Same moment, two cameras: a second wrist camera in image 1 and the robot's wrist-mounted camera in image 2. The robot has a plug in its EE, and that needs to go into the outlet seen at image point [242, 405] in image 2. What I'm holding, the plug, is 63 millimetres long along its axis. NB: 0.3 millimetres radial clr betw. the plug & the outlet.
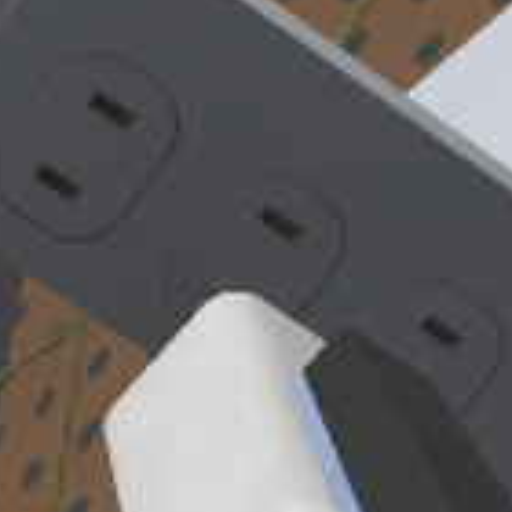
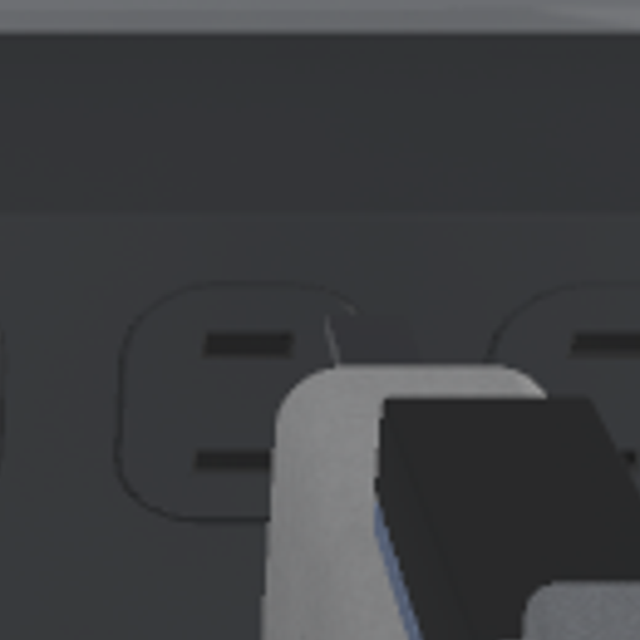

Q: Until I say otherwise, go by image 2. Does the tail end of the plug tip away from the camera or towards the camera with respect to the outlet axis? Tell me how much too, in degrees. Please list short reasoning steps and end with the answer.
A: If it were straight, the plug would be seen about 41° from end-on
It's seen about 33° from end-on
Its tail end leans 41 - 33 = 8° towards the camera, so its tip points away from the camera
Answer: 8° towards
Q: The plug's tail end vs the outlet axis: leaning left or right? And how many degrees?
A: 2° right
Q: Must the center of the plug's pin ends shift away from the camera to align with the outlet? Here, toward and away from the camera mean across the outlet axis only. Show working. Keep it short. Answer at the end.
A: Image 2: tip at (358, 389), outlet at (242, 405)
Image 1: tip at (192, 314), outlet at (255, 261)
Let g be the gap along the axis, d the offset away from image 2's camera, and s the offset to the right in image 2
s ≈ 9.6 mm
In image 2 it looks 0.3 mm out along the axis: 0.65 g + 0.76 d - 0.02 s = 0.3
In image 1 it looks 0.6 mm out along the axis: 0.47 g - 0.45 d - 0.76 s = 0.6
Solving: g = 9.6 mm, d = -7.5 mm
Answer: Yes
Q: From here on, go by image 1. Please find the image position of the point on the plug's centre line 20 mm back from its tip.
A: (219, 397)
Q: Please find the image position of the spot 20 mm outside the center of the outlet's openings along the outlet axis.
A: (301, 319)
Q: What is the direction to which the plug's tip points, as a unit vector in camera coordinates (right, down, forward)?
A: [0.00, -0.36, 0.93]
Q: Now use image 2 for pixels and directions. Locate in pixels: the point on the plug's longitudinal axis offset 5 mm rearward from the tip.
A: (369, 422)
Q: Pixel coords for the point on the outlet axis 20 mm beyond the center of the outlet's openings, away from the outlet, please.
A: (274, 571)
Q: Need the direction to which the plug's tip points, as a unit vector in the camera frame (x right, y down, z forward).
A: [0.00, -0.36, 0.93]
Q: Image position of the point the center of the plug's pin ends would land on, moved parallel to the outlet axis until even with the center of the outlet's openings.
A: (340, 315)
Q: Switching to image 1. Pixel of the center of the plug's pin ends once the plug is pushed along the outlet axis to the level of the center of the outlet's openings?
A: (174, 287)
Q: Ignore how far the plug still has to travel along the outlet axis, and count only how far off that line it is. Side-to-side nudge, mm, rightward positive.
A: 11.6 mm
